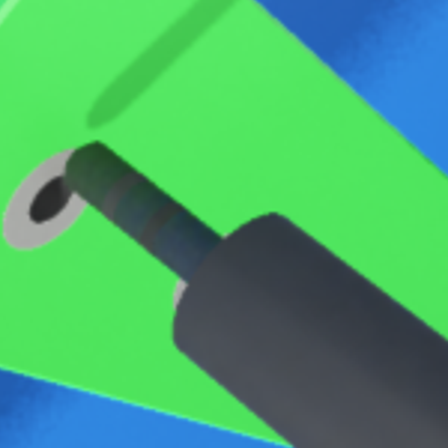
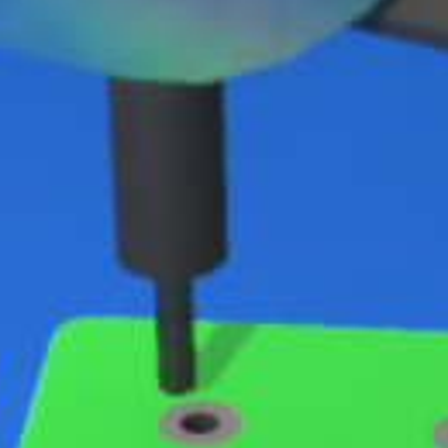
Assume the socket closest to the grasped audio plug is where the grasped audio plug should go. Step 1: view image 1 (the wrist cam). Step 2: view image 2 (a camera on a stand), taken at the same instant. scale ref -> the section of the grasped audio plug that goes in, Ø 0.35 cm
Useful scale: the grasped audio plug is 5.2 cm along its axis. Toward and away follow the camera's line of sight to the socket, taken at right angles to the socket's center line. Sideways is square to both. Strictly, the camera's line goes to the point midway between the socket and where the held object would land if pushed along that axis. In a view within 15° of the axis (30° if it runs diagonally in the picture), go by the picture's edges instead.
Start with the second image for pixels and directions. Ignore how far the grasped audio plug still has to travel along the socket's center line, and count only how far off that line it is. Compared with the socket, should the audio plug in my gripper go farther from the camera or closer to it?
It should go closer to the camera.

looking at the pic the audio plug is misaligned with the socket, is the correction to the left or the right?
to the right

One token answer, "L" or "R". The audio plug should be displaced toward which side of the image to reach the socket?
R
